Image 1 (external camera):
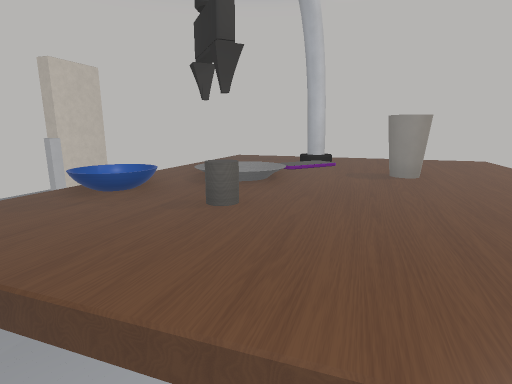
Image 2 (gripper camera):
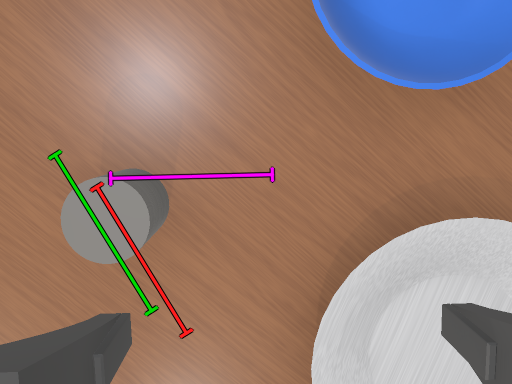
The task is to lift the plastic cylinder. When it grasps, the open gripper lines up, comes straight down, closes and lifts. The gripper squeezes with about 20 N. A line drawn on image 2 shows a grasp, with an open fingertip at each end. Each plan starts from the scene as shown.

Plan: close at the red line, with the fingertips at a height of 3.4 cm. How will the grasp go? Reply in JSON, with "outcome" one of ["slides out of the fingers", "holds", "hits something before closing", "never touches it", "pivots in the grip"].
{"outcome": "hits something before closing"}

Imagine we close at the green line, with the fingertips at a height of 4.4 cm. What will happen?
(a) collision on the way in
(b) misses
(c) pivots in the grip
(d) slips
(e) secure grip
e
